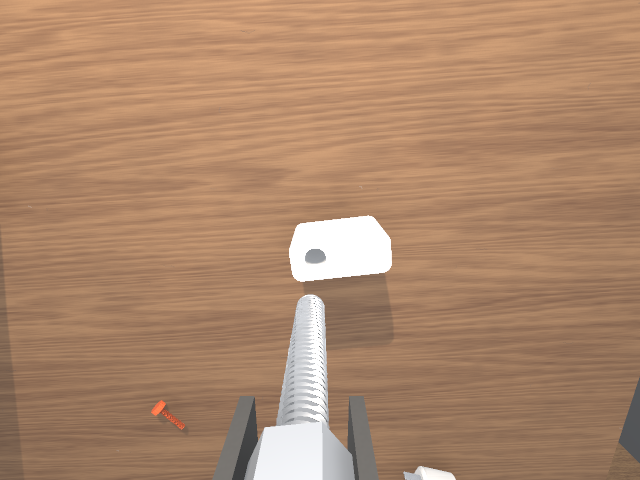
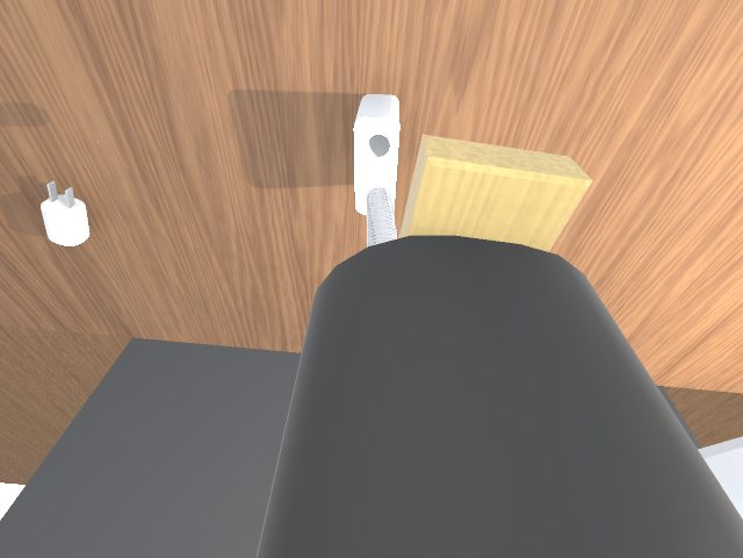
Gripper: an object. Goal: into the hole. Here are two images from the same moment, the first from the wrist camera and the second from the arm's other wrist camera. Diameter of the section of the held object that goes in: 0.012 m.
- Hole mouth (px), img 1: (315, 258)
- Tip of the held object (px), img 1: (310, 306)
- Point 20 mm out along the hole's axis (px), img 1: (314, 271)
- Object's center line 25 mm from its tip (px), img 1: (308, 340)
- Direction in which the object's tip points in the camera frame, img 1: [0.00, -0.23, 0.97]
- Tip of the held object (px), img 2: (379, 197)
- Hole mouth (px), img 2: (378, 145)
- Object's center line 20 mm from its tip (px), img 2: (380, 221)
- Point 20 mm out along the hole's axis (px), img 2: (377, 159)
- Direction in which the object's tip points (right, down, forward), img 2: [-0.02, -0.68, 0.73]
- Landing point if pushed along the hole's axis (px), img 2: (383, 144)
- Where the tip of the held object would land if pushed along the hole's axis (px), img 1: (313, 254)
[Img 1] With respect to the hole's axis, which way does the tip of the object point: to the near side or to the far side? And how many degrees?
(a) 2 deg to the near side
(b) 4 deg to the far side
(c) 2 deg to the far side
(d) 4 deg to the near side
b
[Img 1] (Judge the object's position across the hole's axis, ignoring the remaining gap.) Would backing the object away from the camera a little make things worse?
No
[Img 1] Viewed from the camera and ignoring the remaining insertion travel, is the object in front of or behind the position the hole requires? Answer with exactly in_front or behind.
in_front
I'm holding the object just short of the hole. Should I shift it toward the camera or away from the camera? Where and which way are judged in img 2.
I should shift it away from the camera.
